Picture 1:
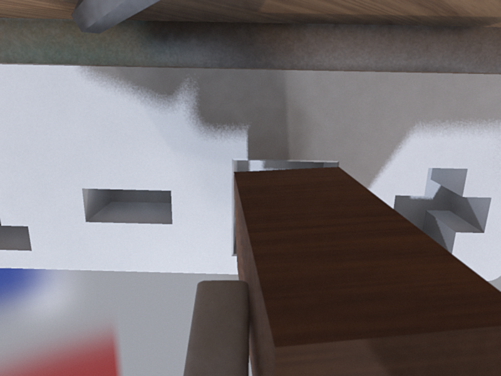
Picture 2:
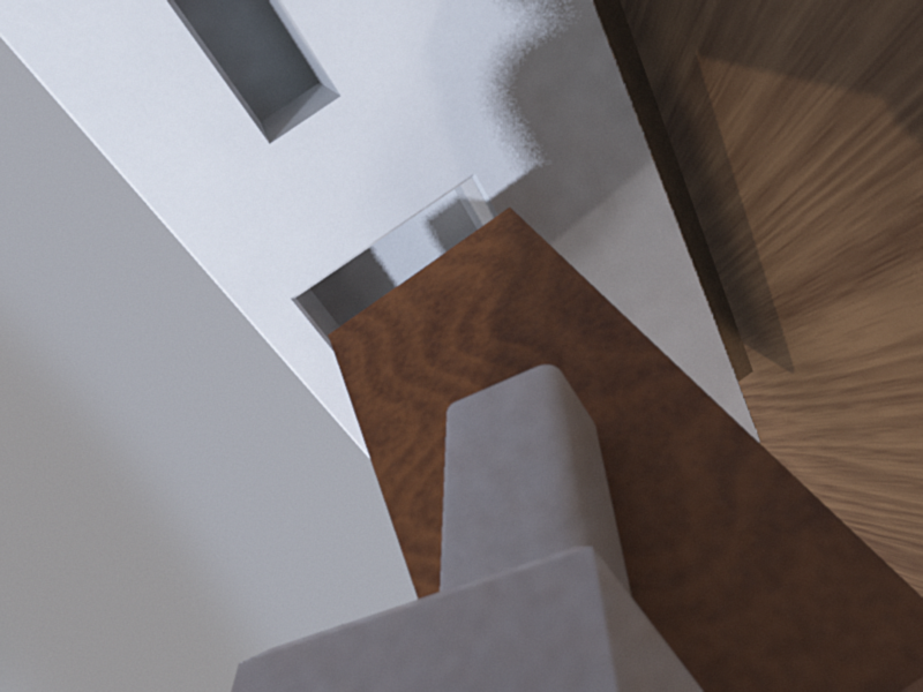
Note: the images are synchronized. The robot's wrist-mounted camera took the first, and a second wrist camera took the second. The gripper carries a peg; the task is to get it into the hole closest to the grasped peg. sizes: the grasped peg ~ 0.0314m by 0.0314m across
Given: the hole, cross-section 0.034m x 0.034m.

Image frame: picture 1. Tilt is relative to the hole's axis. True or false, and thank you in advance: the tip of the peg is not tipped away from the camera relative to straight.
True

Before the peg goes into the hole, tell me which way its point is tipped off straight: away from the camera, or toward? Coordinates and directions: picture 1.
Toward

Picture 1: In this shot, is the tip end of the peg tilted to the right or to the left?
It's tilted to the left.

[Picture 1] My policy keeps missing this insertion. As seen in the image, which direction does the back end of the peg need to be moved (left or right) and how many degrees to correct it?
Left, 6 degrees

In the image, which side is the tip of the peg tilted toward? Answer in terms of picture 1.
Left

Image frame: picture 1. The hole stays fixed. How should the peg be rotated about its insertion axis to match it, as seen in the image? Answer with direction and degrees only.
clockwise 2 degrees

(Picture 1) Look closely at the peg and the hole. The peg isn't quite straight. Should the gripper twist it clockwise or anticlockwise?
clockwise

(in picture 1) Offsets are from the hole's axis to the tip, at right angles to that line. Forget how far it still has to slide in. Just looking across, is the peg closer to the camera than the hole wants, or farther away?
closer

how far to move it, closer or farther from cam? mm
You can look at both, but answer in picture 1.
farther, 2 mm
